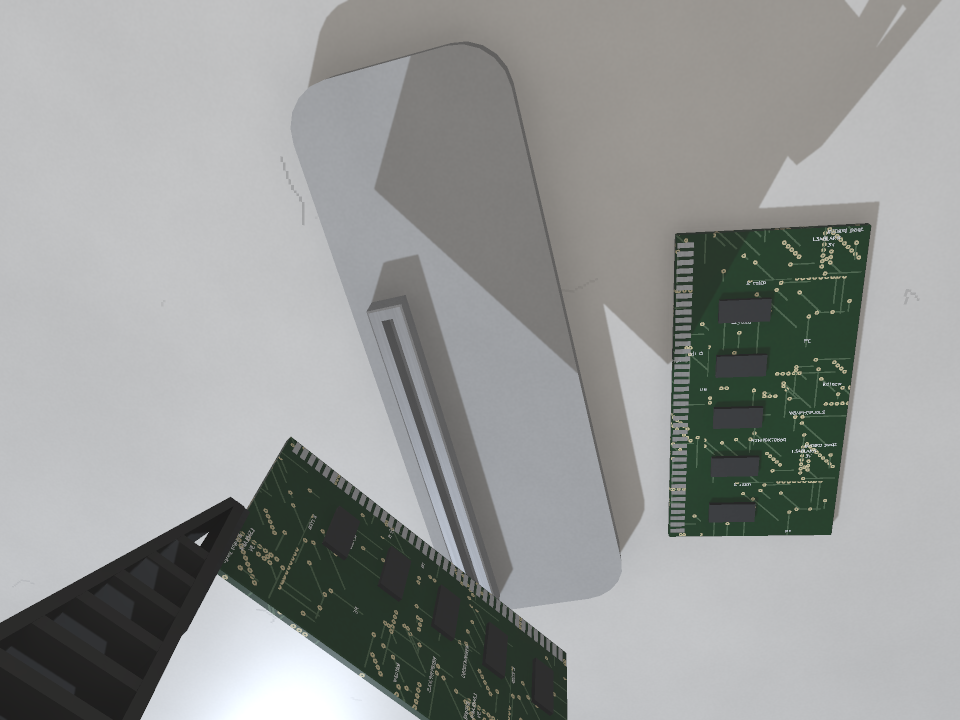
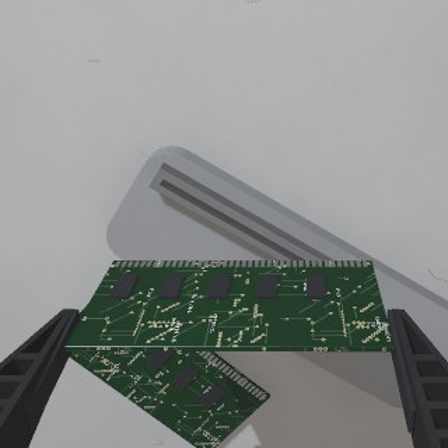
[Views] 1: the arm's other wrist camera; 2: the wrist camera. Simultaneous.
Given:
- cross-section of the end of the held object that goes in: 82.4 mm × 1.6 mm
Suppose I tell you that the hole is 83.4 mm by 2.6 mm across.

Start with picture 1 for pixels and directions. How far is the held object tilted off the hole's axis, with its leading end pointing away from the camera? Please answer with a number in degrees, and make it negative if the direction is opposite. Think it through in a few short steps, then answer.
Leading end at [433, 551]
30 mm back along its center line: [412, 653]
If it were straight, that would be at [412, 653]
The difference has a component of 0.0 px toward the camera
At about 3.87 px/mm, that's 0.0 / 3.87 = 0.0 mm
Its rear end leans asin(0.0 / 30) = 0° that way
So: 0

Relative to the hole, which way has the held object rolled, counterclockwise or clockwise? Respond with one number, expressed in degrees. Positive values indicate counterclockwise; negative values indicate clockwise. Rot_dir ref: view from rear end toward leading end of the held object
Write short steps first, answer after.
Across its leading end, its midline runs from [295, 443] to [558, 649]
Matched to the hole, that would run from [381, 400] to [478, 679]
So it's rolled about 33° counterclockwise
So: 33

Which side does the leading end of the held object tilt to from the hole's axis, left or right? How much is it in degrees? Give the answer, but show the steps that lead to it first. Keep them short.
Leading end at [433, 551]
30 mm back along its center line: [412, 653]
If it were straight, that would be at [412, 653]
The difference has a component of 0.0 px left
At about 5.27 px/mm, that's 0.0 / 5.27 = 0.0 mm
Its rear end leans asin(0.0 / 30) = 0° that way
So: 0°

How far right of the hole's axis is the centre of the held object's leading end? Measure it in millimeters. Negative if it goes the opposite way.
3.1

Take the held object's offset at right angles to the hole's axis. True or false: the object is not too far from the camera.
False

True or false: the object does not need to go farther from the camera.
True
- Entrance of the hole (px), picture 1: [437, 474]
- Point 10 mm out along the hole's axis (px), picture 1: [432, 498]
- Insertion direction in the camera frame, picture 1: [0.09, -0.43, 0.90]
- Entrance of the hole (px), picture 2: [263, 240]
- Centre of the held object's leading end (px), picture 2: [242, 262]
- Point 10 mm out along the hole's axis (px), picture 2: [262, 254]
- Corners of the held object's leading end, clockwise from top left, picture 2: [119, 260], [365, 259], [365, 264], [120, 264]
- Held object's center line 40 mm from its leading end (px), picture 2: [228, 345]
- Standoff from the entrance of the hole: 21.2 mm
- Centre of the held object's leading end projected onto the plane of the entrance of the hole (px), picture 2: [247, 231]
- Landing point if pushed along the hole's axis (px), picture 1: [445, 496]
